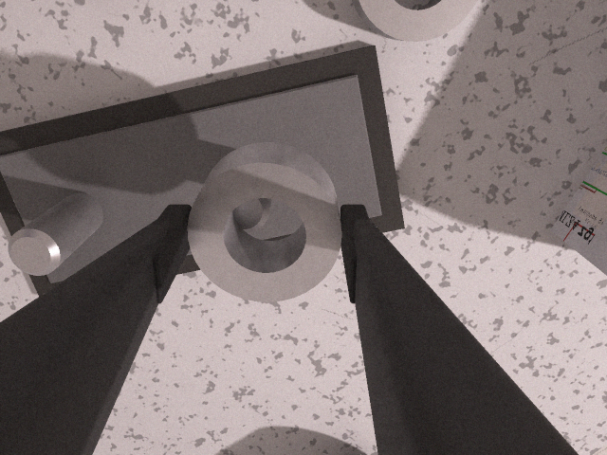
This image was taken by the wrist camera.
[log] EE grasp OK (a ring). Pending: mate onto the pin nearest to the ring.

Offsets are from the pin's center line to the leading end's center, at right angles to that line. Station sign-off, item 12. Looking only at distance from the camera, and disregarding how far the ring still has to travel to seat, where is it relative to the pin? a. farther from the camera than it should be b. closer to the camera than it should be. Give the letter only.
b
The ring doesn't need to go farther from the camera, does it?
Yes, it does.
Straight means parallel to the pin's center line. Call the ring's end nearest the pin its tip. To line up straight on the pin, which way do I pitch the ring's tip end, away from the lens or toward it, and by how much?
Away from the lens, 3°
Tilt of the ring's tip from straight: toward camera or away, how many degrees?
Toward, 3°
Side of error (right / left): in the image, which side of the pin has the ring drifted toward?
Right
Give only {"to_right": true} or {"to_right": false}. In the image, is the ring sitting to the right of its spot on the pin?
{"to_right": true}
